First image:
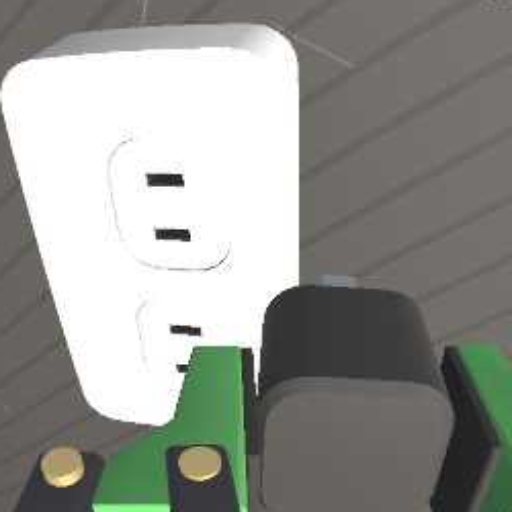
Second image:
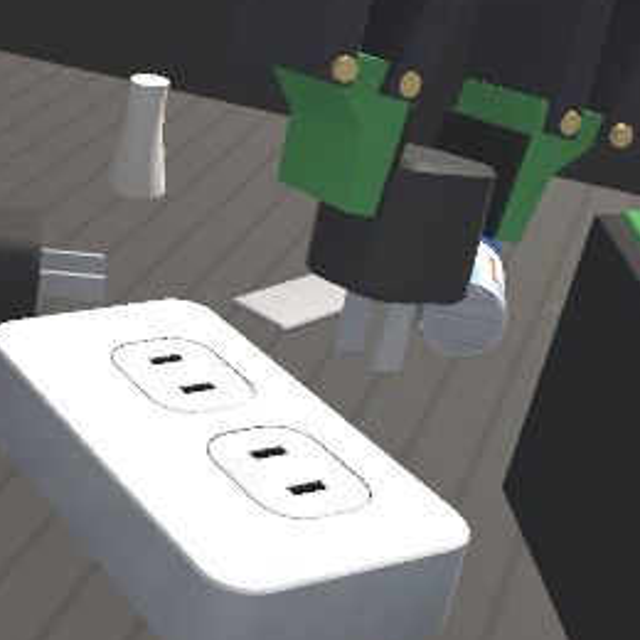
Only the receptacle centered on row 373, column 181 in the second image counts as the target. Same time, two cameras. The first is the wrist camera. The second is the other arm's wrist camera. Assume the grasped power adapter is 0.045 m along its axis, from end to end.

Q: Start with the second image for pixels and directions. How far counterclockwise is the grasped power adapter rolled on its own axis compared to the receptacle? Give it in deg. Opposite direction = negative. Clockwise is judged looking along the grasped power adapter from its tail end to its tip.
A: -2
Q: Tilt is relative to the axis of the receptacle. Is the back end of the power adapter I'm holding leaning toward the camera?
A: No.
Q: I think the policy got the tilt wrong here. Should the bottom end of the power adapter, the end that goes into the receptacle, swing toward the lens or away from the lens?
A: away
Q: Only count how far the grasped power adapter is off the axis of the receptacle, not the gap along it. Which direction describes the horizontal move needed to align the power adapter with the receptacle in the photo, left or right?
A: Left
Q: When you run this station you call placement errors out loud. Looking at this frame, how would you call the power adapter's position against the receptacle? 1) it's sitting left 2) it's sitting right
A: 2
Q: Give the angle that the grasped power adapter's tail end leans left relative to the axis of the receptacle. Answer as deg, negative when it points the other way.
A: -1
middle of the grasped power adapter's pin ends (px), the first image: [335, 306]
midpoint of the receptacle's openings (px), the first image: [168, 208]
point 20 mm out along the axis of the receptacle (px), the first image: [134, 263]
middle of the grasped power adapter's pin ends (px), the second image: [365, 362]
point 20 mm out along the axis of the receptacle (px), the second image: [195, 289]
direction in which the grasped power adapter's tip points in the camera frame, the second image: [-0.14, 0.95, 0.27]
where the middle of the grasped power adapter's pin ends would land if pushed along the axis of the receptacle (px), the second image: [359, 387]
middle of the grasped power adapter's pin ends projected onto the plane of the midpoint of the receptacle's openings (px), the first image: [337, 288]
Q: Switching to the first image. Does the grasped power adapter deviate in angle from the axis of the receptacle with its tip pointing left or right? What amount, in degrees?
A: left, 5 deg
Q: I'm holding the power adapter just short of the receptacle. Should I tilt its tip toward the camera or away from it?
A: Toward the camera.
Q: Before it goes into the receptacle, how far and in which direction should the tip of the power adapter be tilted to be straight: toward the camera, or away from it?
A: 11° toward the camera
